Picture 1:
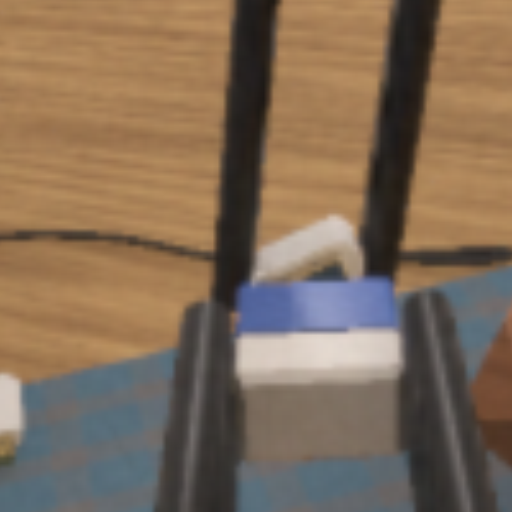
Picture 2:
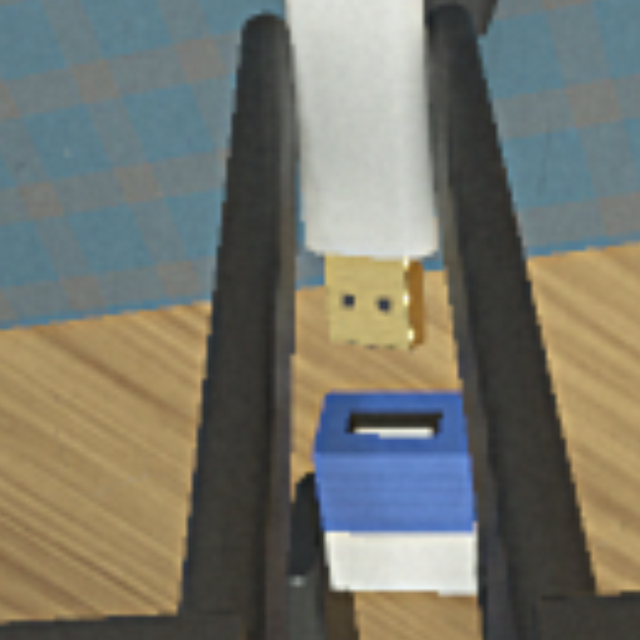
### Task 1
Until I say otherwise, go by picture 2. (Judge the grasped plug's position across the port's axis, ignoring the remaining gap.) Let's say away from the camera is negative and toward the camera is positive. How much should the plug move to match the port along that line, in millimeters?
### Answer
+1.2 mm
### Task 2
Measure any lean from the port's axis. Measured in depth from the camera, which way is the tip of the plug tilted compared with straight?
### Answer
Toward the camera
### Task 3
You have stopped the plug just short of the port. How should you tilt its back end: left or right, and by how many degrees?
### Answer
Left, 2°
